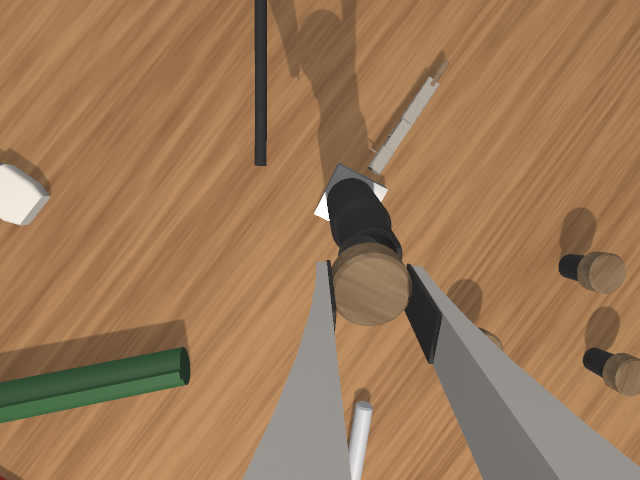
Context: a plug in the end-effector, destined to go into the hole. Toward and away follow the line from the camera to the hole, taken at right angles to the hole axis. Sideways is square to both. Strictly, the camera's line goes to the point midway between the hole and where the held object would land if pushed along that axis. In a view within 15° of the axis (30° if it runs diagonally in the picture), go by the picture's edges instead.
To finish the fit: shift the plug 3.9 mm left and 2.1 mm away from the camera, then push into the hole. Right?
No. That move goes the wrong way. Shift the plug 3.9 mm right and 2.1 mm away from the camera. Then slide it straight in.
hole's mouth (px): (373, 256)
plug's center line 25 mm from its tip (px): (371, 292)
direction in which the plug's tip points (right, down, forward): [-0.02, -0.34, 0.94]
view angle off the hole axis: 24 degrees
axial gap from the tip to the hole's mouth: 0.1 mm
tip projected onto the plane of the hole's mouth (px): (359, 255)
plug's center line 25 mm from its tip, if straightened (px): (371, 292)
